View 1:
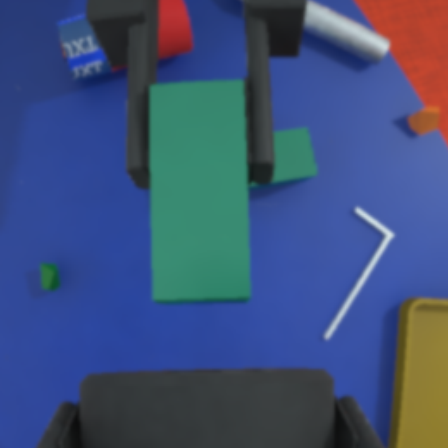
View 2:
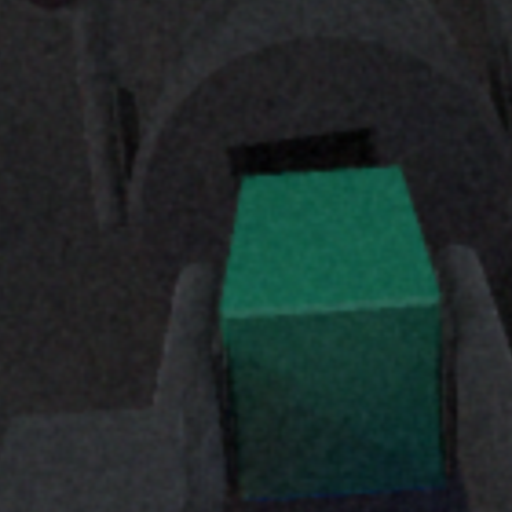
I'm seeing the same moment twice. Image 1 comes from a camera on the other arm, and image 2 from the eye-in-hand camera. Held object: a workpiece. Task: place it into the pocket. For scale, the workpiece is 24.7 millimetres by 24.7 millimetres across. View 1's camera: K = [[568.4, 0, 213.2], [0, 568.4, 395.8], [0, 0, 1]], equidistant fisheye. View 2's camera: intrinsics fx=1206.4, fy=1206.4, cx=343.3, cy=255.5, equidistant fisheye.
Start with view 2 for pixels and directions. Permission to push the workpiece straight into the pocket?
No. Swing the workpiece's back end 4.2° away from the camera, pivoting on its tip. Twist it 4.2° counterclockwise, as seen from its back end. Move the workpiece 0.0023 m left. Then push it straight in.
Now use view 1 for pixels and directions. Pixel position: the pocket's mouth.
(214, 370)
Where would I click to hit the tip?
(205, 302)
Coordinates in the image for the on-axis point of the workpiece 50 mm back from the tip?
(200, 127)
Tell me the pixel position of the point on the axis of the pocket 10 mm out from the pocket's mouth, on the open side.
(214, 334)
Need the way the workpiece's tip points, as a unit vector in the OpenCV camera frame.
[0.02, 0.99, 0.14]
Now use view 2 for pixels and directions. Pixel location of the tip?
(326, 244)
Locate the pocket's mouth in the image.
(310, 206)
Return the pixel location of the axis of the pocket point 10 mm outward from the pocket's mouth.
(311, 226)
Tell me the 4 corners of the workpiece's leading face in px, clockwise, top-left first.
(248, 180), (394, 170), (401, 306), (260, 316)
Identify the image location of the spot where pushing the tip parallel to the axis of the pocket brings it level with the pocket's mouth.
(323, 204)
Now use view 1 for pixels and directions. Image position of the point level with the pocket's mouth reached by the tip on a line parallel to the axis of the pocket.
(206, 371)
